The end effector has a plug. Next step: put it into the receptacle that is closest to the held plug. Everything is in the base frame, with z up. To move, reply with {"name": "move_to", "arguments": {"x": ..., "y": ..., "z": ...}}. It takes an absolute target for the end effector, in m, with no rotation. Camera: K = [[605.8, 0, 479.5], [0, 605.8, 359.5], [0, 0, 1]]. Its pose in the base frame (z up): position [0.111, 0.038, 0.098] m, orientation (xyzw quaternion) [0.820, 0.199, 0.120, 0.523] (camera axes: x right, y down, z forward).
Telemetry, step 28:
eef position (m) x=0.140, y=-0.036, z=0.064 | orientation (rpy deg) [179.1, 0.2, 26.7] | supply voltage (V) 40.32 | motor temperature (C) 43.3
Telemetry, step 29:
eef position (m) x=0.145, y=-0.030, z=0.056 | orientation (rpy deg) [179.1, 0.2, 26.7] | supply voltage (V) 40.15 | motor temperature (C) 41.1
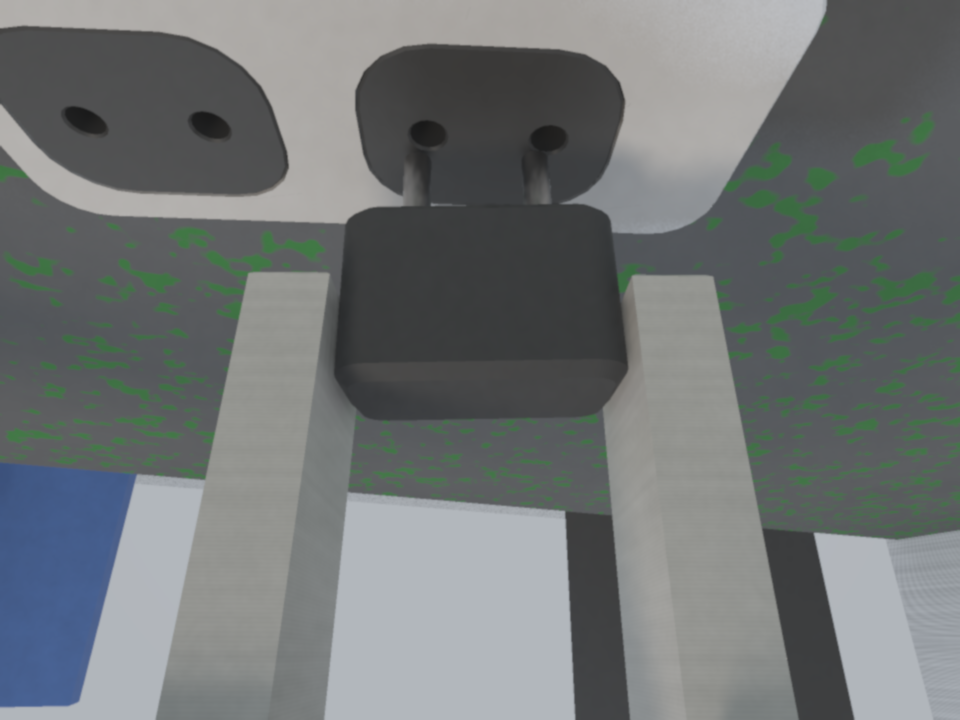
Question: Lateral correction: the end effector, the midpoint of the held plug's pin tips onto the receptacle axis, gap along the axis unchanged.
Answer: {"name": "move_to", "arguments": {"x": 0.145, "y": -0.026, "z": 0.056}}
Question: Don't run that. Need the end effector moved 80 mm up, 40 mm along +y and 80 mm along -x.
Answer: {"name": "move_to", "arguments": {"x": 0.065, "y": 0.010, "z": 0.136}}
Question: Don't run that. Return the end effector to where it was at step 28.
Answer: {"name": "move_to", "arguments": {"x": 0.140, "y": -0.036, "z": 0.064}}
